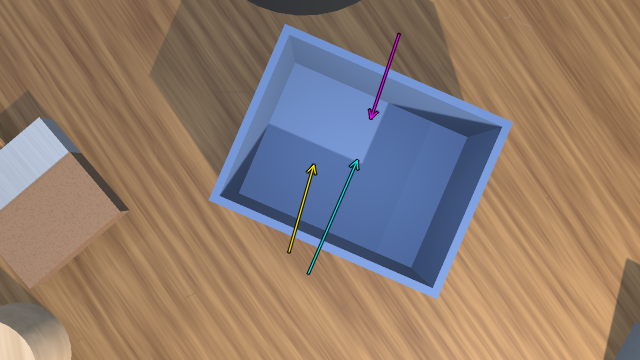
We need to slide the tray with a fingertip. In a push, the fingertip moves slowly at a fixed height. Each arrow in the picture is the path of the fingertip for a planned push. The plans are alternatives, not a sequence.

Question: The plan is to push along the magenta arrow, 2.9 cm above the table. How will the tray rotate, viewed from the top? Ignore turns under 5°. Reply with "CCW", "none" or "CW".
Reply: none

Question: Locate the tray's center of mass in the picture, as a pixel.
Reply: (355, 164)

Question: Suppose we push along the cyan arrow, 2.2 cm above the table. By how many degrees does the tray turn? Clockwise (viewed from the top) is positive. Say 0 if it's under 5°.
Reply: 0
